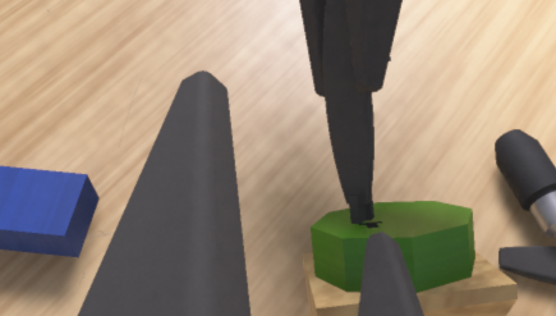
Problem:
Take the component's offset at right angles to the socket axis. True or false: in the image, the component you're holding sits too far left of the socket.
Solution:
True
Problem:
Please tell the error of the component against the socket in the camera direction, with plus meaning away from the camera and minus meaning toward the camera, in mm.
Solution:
+3.1 mm
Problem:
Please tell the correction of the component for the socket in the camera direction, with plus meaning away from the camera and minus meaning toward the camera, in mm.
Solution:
-3.1 mm
